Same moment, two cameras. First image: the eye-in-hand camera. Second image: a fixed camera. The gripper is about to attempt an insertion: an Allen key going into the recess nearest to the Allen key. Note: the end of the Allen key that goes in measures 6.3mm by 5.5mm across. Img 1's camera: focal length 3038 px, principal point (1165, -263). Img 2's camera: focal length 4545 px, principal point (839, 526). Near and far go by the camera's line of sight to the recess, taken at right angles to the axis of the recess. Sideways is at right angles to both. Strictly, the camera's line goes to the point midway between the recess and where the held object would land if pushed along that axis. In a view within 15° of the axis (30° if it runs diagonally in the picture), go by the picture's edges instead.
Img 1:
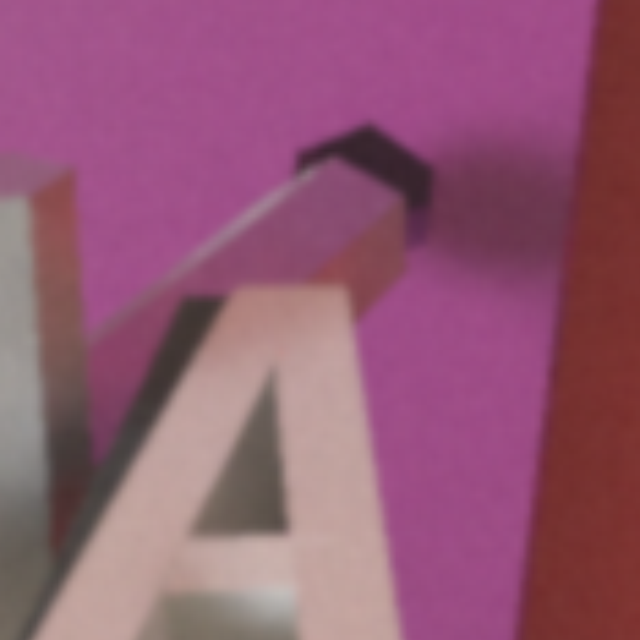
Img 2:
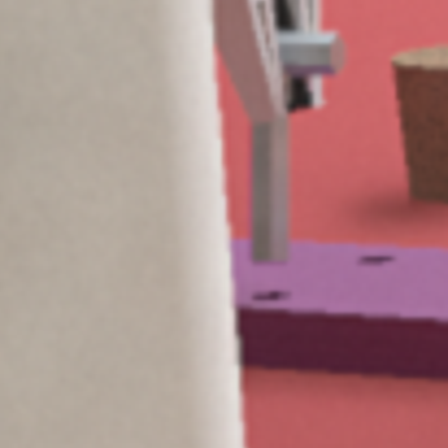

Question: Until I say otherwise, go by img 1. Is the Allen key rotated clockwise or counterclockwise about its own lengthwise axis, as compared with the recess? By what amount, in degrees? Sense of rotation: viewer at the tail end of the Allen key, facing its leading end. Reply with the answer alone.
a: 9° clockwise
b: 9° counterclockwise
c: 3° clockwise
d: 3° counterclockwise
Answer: b
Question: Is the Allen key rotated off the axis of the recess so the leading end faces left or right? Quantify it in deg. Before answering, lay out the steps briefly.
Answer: Leading end at (341, 231)
30 mm back along its center line: (2, 520)
If it were straight, that would be at (179, 517)
The difference has a component of 153.8 px left
At about 33.65 px/mm, that's 153.8 / 33.65 = 4.6 mm
Its tail end leans asin(4.6 / 30) = 9° that way, so its leading end points right
So: 9° right
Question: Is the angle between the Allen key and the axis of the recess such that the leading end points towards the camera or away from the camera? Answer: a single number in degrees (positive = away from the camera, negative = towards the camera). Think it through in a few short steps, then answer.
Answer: If it were straight, the Allen key would be seen about 19° from end-on
It's seen about 25° from end-on
Its tail end leans 25 - 19 = 6° away from the camera, so its leading end points towards the camera
So: -6
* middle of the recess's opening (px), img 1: (361, 198)
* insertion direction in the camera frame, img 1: [-0.10, -0.13, 0.99]
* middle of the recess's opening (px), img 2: (271, 296)
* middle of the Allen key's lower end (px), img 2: (269, 262)
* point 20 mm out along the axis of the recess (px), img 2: (261, 164)
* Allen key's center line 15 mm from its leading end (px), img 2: (269, 162)
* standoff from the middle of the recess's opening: 5.1 mm
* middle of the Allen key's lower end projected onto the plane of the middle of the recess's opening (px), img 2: (271, 296)
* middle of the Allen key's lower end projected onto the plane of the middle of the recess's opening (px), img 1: (360, 196)
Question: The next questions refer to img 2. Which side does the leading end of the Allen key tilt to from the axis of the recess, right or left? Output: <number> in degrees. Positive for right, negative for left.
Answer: -4
